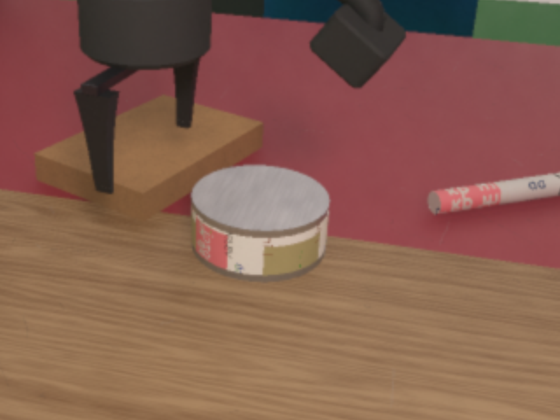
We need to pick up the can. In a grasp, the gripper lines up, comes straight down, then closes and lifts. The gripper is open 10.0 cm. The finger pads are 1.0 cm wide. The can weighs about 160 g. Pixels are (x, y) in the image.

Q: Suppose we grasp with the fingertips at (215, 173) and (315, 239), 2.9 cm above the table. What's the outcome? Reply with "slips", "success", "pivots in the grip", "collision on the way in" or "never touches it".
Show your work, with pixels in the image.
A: Way in: clear.
The fingers overlap it by 0.6 cm from their tips.
Width at the pads: 8.4 cm
Once gripped, the pads press on it head-on.
Weight: about 160 g
Center of mass: (259, 220), 0.2 cm horizontally from the middle of where it's gripped
The pads can hold that.
Answer: success
